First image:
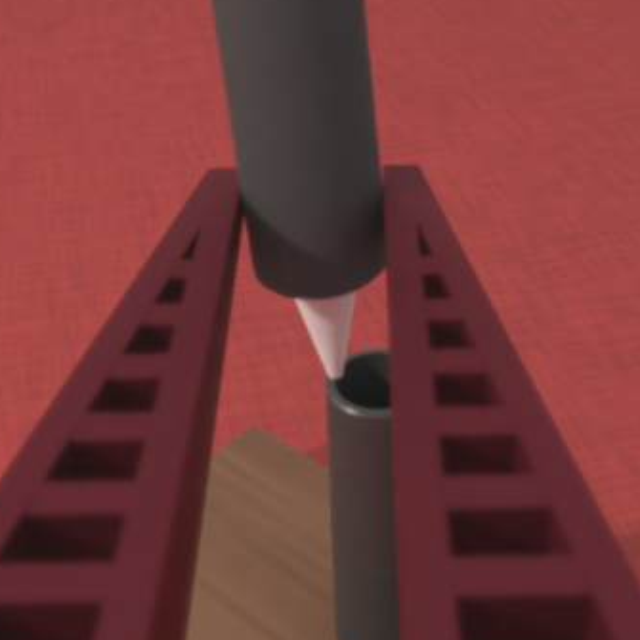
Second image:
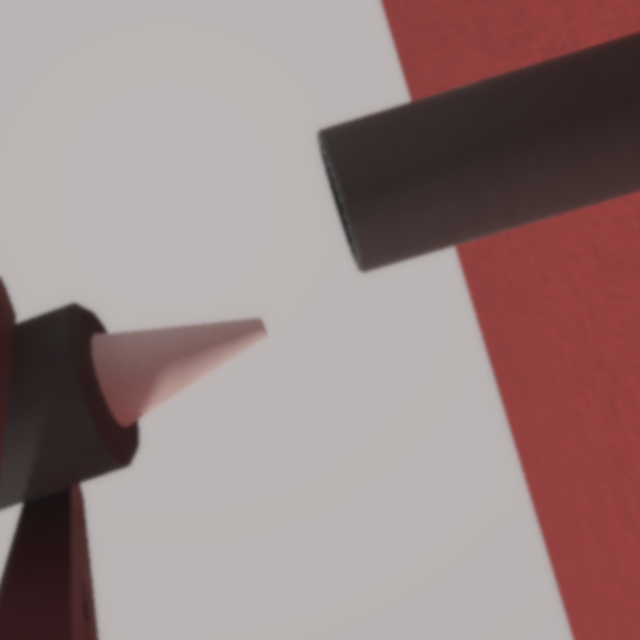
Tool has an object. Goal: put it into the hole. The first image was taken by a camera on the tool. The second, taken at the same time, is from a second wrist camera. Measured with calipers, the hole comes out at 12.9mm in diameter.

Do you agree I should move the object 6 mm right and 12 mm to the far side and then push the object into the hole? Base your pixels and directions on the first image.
No. Tilt the object's tail end 4.4° right and 3.0° to the near side, pivoting on its leading end. Then make that move, and slide it straight in.
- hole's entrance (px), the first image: (379, 380)
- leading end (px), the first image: (335, 374)
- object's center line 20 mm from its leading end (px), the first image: (318, 240)
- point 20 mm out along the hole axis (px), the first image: (377, 262)
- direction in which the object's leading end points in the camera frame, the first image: [0.10, 0.89, 0.44]
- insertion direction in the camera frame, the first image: [0.02, 0.88, 0.48]
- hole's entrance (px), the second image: (337, 202)
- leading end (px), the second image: (263, 326)
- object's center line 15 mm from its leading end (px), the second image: (120, 377)
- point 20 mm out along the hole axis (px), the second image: (154, 257)
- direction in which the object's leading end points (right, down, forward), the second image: [0.93, -0.34, -0.14]
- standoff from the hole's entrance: 11 mm
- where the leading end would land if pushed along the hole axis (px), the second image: (371, 294)
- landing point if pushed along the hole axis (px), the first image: (337, 438)
